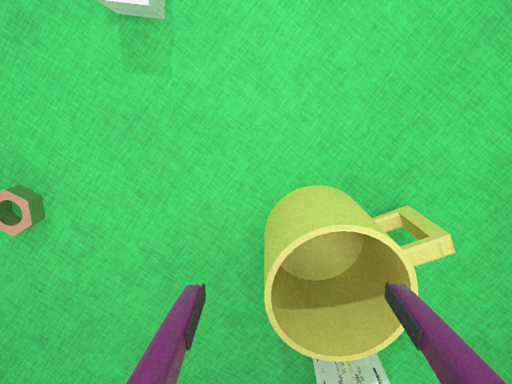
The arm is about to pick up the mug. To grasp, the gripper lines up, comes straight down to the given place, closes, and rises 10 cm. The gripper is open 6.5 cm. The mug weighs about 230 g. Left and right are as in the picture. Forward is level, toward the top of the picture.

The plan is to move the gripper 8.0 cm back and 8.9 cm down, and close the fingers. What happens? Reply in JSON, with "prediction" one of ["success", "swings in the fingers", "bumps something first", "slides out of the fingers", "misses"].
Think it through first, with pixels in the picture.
Open fingertips: [232, 329] and [328, 329]
Their height above the table: 5.6 cm
Way in: a finger hits the mug at [346, 360].
Answer: {"prediction": "bumps something first"}
